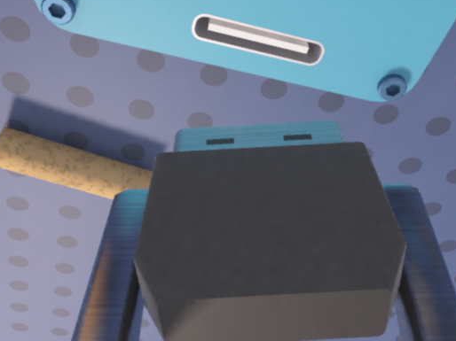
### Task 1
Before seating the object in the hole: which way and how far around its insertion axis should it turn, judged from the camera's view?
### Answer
clockwise 18°

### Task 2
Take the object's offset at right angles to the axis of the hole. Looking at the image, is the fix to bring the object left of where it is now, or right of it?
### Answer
The fix is to bring it right.

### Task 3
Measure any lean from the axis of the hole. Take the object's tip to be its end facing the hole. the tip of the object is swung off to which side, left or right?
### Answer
left

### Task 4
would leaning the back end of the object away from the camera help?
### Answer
yes

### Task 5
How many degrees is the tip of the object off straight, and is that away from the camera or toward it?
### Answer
8°, away from the camera

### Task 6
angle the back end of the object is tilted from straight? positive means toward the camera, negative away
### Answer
+8°
